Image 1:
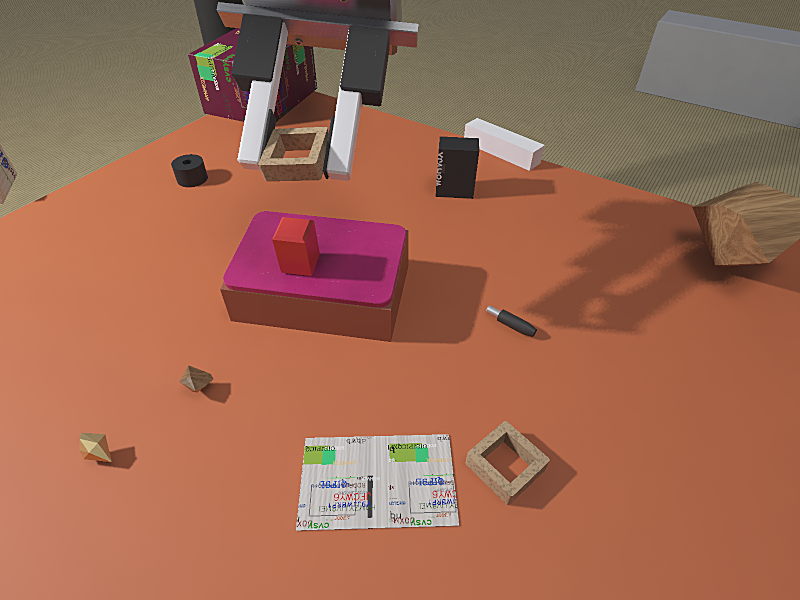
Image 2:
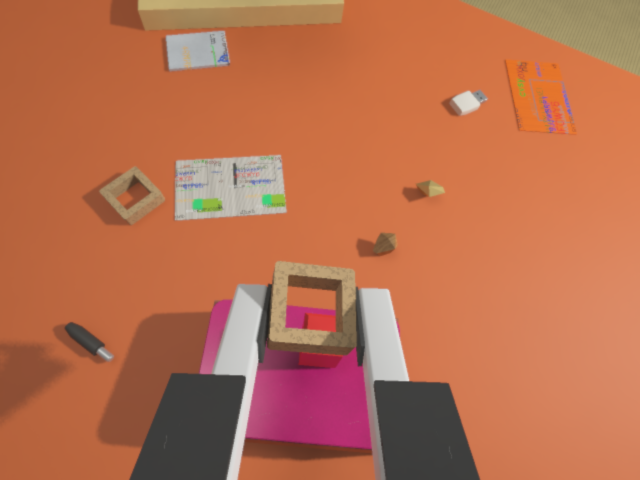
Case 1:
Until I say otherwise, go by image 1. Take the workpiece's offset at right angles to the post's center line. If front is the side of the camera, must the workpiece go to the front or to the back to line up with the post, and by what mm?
To the front, 0.8 mm.
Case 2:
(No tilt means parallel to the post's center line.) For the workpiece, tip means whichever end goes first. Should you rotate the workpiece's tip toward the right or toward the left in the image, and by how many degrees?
Toward the left, 7°
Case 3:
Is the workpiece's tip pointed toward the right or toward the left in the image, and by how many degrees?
Toward the right, 7°
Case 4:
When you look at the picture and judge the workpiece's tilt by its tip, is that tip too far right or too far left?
The tip is too far right.
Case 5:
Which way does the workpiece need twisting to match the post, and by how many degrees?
Clockwise, 3°
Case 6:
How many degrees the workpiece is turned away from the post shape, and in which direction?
3° counterclockwise
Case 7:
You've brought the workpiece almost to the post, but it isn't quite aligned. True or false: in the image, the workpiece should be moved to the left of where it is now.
True
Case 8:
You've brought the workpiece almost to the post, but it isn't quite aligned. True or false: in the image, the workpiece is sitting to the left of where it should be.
False
